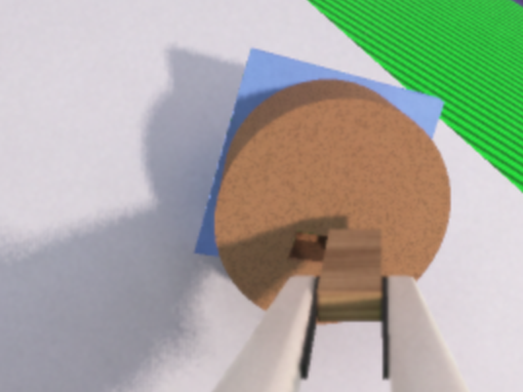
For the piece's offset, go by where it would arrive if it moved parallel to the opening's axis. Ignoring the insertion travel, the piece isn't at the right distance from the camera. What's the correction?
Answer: Move it farther from the camera.
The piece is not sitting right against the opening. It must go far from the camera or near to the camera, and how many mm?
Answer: Far from the camera, by 5.6 mm.
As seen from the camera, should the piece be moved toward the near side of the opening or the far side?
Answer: far
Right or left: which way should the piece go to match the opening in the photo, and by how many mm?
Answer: Left, 12.0 mm
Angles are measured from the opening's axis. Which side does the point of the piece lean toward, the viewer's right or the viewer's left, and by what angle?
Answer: The viewer's right, 15°
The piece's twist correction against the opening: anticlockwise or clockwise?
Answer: The twist correction is clockwise.
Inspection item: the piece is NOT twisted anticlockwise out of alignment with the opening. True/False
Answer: False
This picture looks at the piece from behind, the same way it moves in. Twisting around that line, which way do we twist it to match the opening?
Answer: Clockwise.
